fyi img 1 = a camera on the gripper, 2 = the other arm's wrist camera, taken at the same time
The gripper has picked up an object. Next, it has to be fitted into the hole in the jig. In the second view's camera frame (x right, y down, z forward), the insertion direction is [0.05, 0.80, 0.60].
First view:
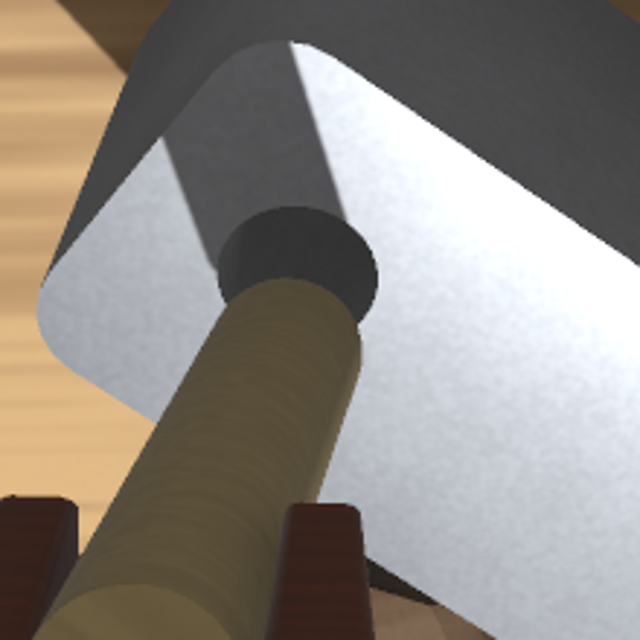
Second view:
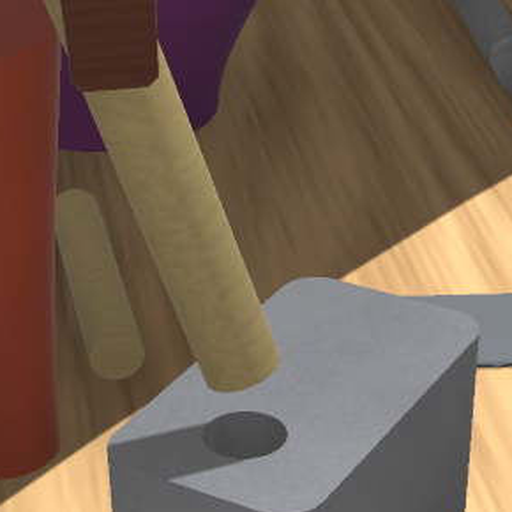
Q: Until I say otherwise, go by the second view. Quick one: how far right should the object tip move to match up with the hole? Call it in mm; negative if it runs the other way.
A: 0.1

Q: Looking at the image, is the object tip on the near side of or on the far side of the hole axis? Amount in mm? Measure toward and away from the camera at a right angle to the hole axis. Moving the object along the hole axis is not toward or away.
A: 0.5 mm to the far side

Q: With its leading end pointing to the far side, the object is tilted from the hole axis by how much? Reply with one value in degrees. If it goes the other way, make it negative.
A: 1

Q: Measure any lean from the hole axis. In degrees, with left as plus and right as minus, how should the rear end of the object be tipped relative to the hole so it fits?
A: -18°

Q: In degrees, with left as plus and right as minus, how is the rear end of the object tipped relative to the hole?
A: +18°
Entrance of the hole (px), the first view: [297, 276]
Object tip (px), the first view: [286, 353]
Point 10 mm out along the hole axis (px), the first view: [279, 351]
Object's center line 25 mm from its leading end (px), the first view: [238, 459]
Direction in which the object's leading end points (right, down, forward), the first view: [-0.05, -0.07, 1.00]
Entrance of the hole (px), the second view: [244, 434]
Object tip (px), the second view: [242, 368]
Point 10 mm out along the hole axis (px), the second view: [243, 372]
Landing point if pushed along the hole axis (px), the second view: [243, 432]
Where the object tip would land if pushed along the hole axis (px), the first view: [304, 275]
